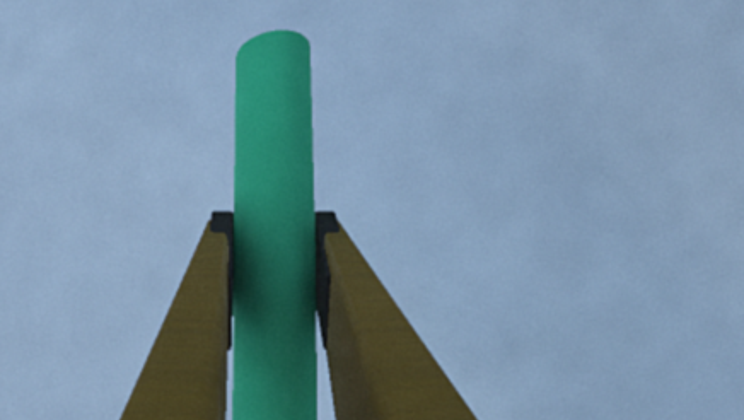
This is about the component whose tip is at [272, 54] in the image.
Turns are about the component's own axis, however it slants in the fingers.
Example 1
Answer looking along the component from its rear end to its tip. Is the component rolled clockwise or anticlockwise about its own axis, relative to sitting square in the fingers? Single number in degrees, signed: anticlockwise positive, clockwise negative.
-13
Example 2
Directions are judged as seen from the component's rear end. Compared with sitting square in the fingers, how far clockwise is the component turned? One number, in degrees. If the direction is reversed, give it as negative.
+13
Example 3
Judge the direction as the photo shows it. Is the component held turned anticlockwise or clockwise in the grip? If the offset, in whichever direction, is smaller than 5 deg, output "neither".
Clockwise
